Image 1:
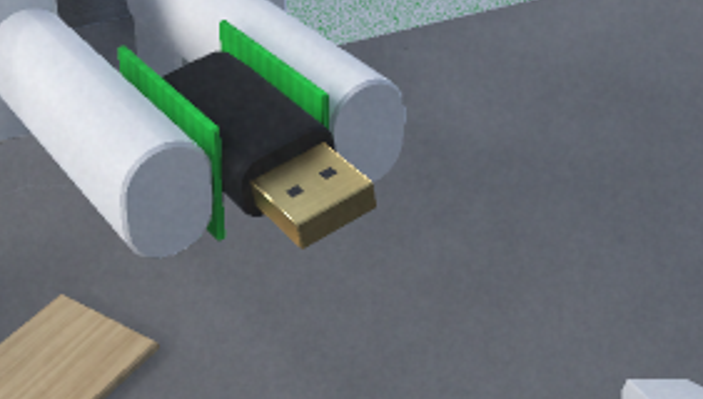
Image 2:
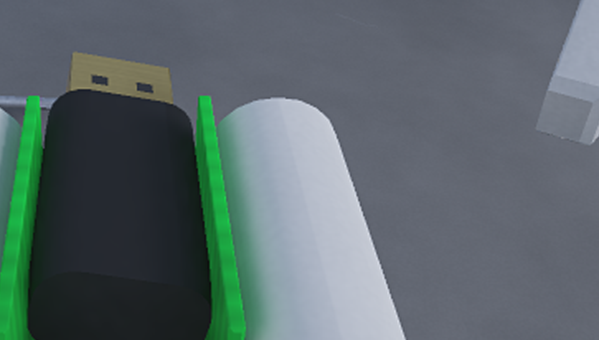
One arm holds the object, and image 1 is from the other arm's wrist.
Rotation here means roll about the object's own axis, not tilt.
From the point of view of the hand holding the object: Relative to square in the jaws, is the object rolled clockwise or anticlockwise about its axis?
clockwise
